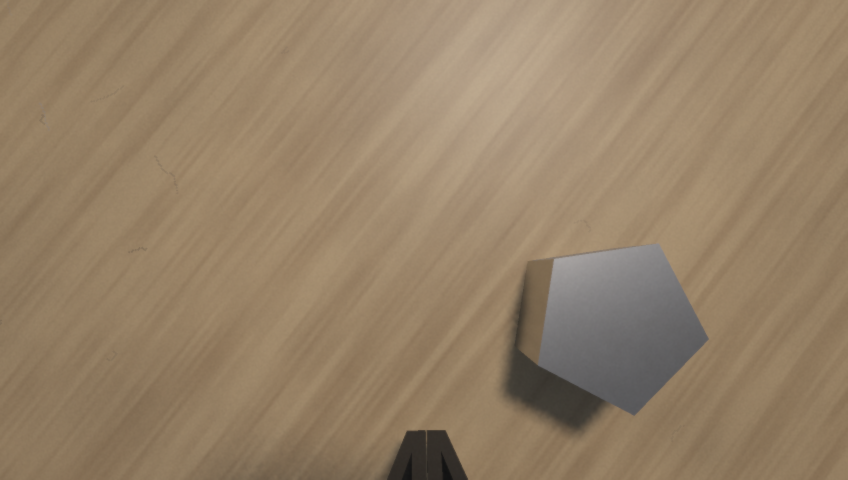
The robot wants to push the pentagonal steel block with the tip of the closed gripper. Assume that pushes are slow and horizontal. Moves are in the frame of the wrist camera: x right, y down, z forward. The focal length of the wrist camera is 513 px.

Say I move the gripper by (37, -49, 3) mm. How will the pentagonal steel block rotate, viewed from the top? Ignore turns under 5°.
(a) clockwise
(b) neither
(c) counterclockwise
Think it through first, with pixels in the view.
The push goes from (426, 454) to (565, 266).
In the view, it goes mostly up.
The center of mass is at (596, 317).
The push's line passes left of the center of mass.
Pushing up, left of the center of mass, turns it clockwise.
Answer: a

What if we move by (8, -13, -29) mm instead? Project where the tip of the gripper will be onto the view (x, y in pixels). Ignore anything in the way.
(466, 453)
